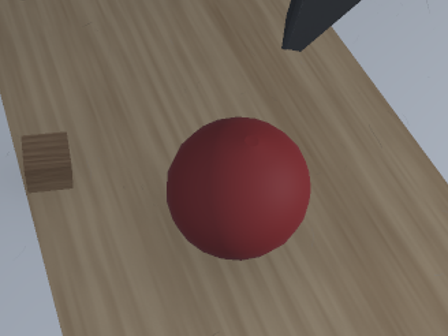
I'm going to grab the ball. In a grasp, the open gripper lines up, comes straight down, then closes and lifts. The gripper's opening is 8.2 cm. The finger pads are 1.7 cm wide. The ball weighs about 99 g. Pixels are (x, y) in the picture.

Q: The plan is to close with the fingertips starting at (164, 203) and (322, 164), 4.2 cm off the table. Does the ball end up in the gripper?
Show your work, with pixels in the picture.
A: Way in: clear.
The fingers overlap it by 2.7 cm from their tips.
Width at the pads: 6.6 cm
Once gripped, the pads press on it about 10° from head-on.
Weight: about 99 g
Center of mass: (236, 189), 0.3 cm horizontally from the middle of where it's gripped
The pads can hold that.
Answer: Yes.
